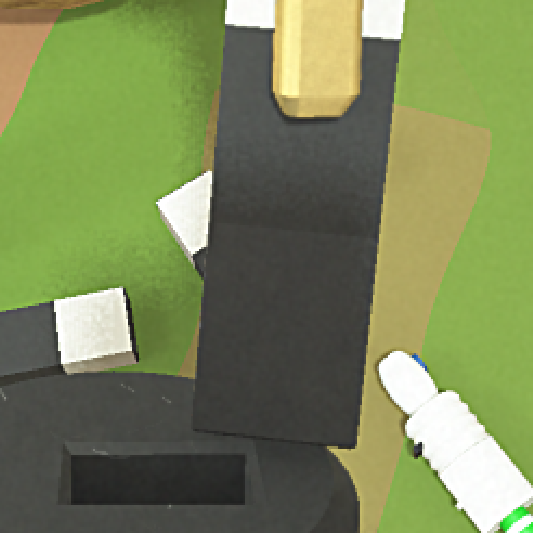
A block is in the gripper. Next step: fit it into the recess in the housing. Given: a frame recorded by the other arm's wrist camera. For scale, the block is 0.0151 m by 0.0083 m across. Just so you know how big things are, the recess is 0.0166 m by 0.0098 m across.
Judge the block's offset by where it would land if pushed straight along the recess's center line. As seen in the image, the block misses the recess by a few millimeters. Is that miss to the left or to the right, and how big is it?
To the right, 10.3 mm
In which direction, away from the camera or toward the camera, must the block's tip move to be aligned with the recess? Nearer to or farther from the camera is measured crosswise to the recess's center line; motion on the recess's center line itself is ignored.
Toward
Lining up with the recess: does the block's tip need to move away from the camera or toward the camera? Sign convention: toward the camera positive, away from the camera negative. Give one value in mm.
5.2
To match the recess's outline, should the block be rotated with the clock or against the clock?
against
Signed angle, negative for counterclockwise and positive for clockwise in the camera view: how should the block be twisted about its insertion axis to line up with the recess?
-5°
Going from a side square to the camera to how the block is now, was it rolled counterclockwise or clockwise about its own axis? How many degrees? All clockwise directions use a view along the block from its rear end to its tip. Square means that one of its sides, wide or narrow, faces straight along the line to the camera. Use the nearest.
4 deg counterclockwise
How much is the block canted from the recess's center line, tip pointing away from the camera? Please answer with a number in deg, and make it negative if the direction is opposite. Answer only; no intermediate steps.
1
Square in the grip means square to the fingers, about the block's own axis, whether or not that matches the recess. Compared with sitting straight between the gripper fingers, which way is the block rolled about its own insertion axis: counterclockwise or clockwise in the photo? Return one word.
clockwise
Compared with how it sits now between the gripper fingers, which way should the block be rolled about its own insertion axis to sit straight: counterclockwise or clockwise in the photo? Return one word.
counterclockwise
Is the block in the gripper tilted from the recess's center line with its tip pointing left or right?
Left
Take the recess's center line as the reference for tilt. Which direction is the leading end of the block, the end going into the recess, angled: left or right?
left
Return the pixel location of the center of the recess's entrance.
(160, 471)
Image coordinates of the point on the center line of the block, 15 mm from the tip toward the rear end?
(286, 270)
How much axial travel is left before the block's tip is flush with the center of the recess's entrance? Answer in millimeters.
2.7 mm
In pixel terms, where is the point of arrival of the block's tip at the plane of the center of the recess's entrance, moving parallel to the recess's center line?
(271, 448)
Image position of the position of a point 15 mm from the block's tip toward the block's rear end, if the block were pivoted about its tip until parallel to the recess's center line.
(274, 268)
